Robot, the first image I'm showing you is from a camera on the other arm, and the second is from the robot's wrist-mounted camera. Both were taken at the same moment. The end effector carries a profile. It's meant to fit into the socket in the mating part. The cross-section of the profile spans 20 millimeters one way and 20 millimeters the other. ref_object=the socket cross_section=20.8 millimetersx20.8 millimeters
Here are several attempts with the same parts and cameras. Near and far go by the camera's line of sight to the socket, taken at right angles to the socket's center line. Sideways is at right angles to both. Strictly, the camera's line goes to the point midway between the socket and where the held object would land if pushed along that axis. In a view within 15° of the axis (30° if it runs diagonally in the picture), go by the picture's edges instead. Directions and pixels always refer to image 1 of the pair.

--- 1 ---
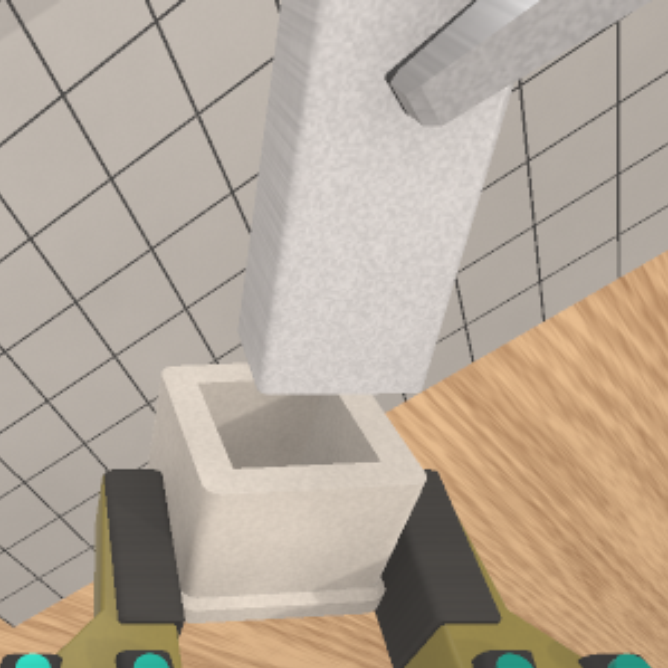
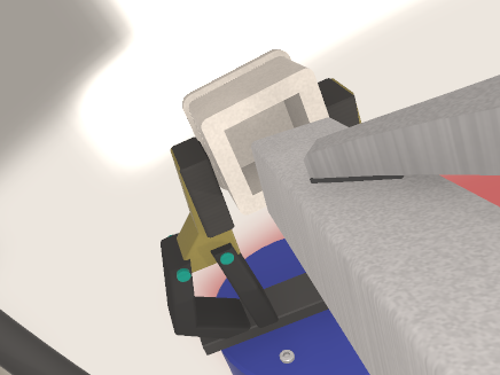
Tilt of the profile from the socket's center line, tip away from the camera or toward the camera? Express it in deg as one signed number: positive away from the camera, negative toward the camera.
-4.6
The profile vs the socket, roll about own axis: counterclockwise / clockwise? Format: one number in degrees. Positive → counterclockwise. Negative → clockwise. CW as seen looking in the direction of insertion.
-8.4
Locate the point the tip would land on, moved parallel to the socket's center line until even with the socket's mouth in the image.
(300, 430)

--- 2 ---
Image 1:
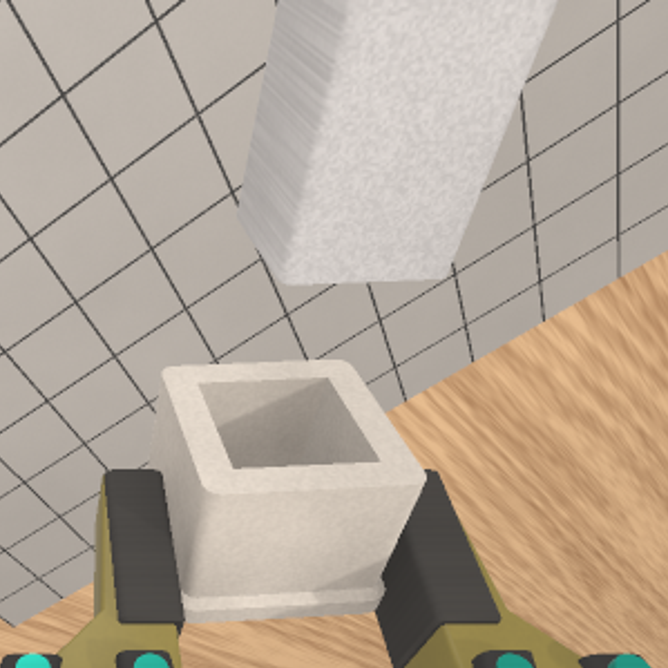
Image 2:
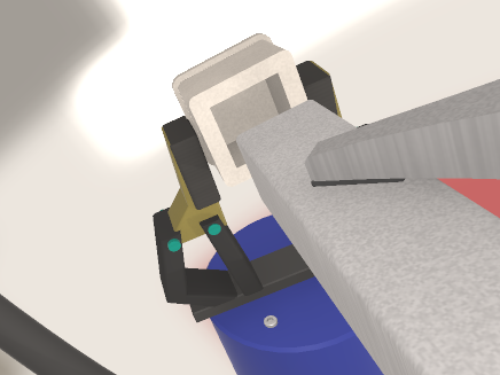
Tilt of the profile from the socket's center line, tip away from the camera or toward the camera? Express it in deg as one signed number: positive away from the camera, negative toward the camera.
0.0
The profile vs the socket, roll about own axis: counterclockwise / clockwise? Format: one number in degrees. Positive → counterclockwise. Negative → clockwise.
0.0
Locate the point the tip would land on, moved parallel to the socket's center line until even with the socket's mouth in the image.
(283, 420)

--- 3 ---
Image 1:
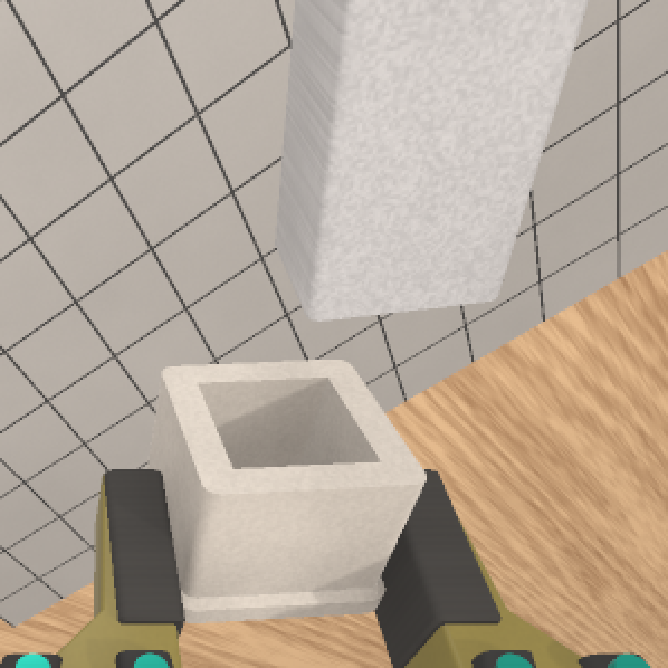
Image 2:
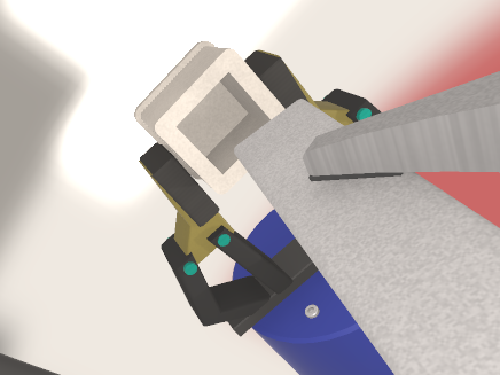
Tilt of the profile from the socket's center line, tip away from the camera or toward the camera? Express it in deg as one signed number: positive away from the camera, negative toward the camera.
+4.4
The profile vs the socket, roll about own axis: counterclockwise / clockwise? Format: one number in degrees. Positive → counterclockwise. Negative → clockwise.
-5.8
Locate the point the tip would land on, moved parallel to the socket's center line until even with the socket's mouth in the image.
(316, 447)

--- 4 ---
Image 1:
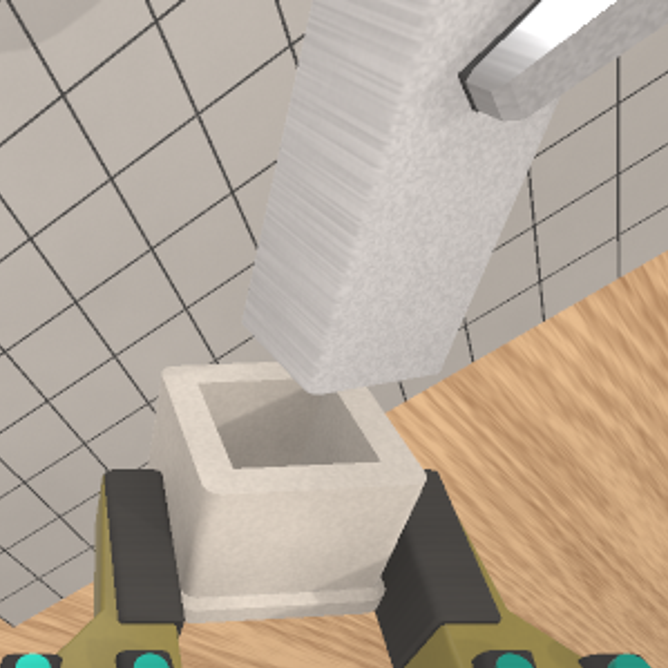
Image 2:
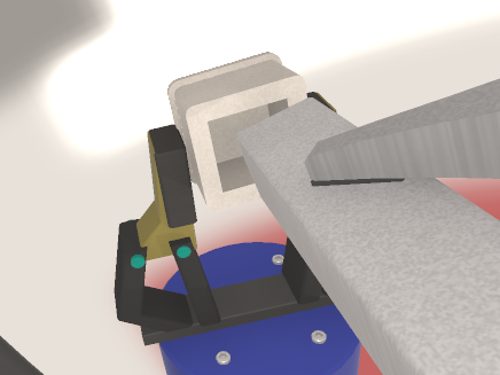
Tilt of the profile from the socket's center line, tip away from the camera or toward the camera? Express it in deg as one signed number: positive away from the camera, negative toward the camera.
0.0
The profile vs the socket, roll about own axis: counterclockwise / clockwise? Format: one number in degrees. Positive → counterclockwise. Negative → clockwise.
+11.4
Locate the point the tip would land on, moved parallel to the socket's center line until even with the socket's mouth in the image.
(315, 412)

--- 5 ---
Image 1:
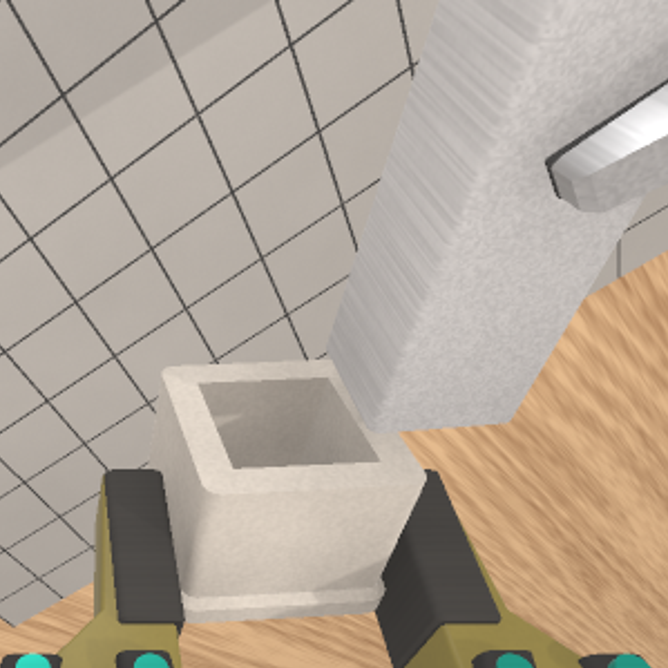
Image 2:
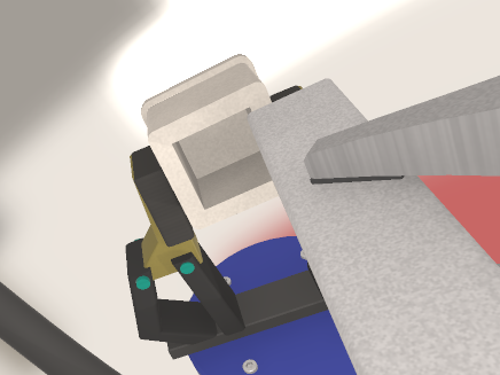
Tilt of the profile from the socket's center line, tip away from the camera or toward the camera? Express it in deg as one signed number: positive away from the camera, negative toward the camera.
+6.3
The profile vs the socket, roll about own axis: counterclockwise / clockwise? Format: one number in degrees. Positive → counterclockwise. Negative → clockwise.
0.0
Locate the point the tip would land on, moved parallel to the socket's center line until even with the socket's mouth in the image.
(402, 409)

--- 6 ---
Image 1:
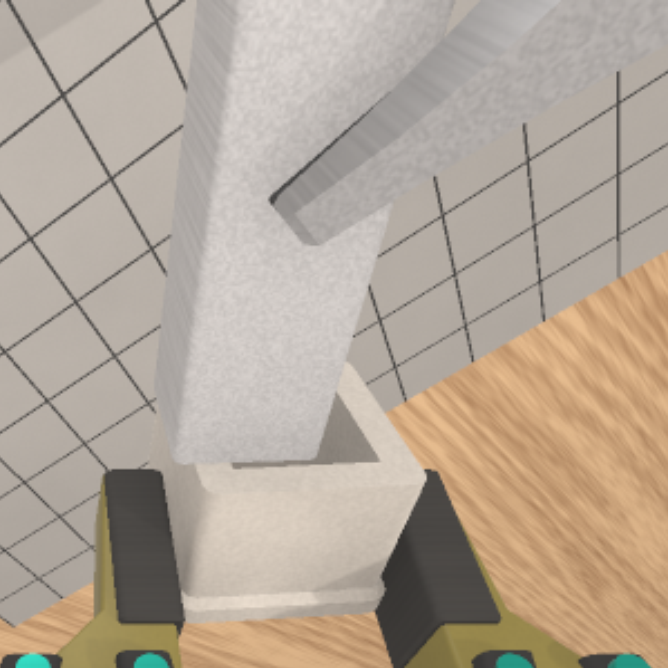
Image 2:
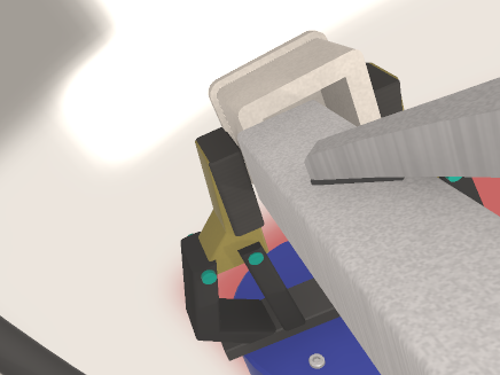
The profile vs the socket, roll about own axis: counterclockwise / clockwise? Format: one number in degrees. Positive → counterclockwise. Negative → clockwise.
-2.9
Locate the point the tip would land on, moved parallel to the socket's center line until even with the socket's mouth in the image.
(229, 422)
